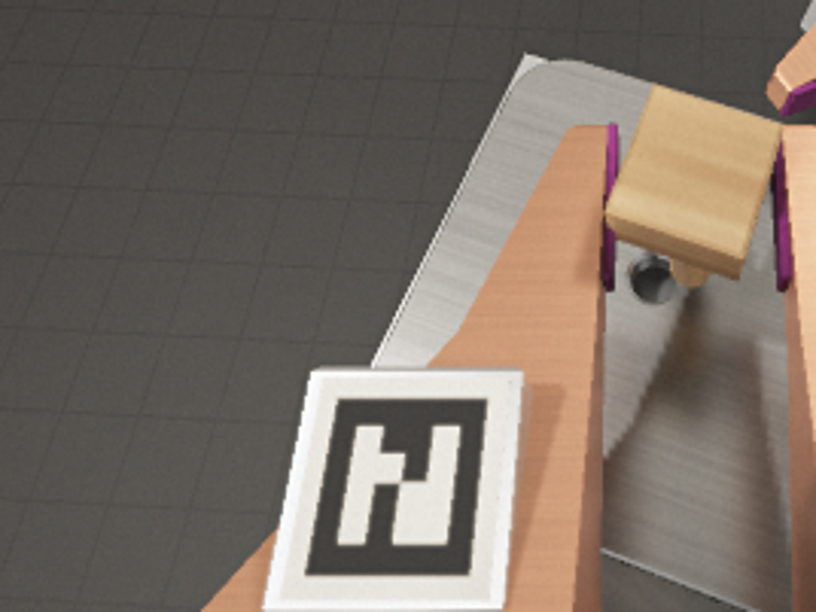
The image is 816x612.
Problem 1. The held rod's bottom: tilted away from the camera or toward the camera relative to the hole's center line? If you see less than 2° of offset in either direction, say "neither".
away
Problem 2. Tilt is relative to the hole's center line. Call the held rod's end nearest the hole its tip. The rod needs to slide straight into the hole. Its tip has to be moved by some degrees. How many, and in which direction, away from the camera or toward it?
5 degrees, toward the camera.
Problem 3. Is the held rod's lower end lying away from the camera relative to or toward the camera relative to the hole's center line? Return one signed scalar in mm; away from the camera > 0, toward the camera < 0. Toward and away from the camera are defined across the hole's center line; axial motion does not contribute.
-1
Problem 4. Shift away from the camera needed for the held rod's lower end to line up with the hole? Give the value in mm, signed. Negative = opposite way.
1
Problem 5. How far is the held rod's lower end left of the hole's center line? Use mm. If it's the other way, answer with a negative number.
-5
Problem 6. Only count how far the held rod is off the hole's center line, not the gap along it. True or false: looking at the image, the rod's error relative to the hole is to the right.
True
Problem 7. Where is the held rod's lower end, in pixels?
(691, 265)
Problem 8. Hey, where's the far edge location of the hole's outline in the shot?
(653, 254)
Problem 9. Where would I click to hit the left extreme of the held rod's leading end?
(669, 265)
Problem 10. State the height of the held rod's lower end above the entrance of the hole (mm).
9
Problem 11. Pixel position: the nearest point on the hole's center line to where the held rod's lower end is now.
(652, 258)
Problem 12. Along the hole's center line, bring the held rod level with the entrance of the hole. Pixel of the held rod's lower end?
(690, 284)
